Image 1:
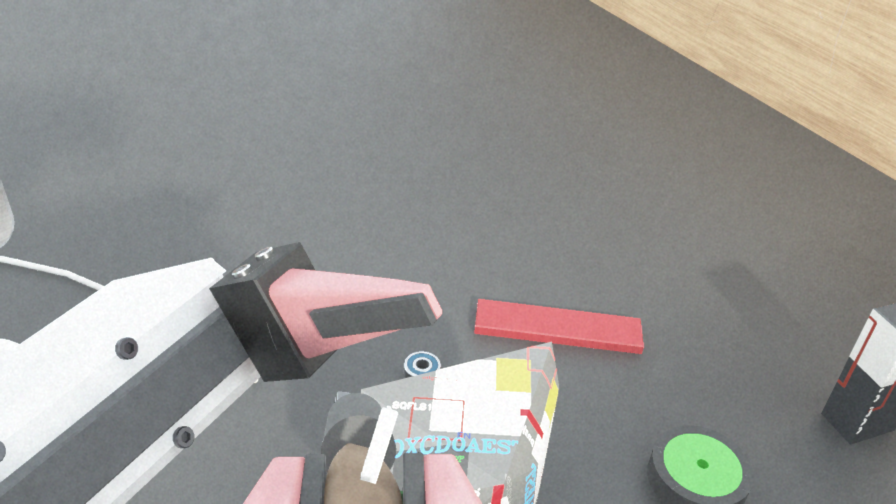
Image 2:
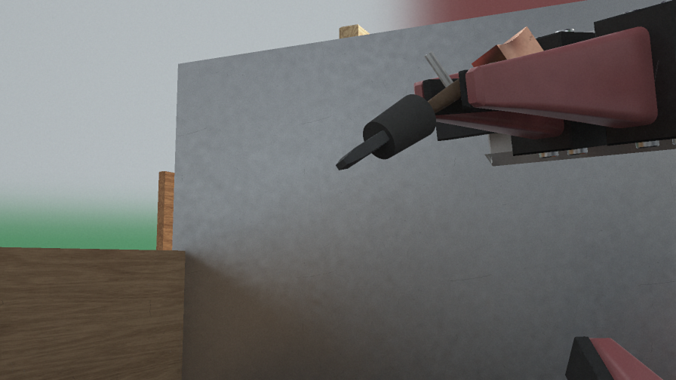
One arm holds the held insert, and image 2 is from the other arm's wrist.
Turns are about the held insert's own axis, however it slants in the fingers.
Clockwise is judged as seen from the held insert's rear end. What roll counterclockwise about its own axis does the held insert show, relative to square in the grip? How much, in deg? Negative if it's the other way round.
-17
